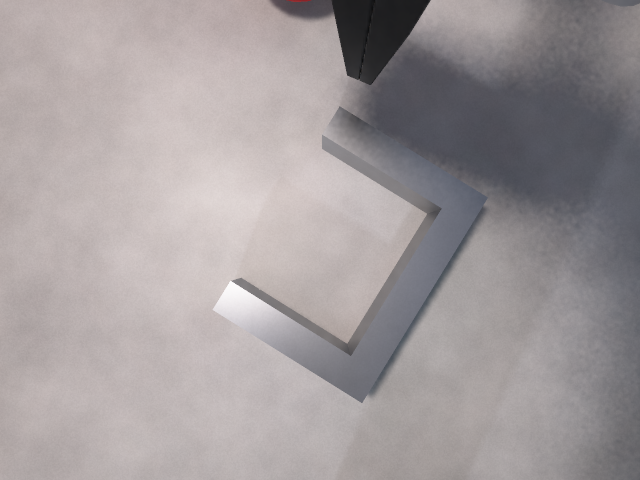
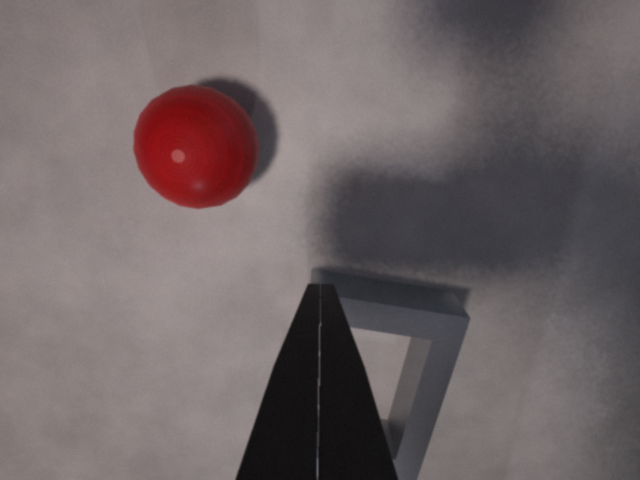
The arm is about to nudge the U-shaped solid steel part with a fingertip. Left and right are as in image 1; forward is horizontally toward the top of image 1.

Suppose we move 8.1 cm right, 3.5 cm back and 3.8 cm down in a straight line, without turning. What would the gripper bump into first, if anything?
Nothing
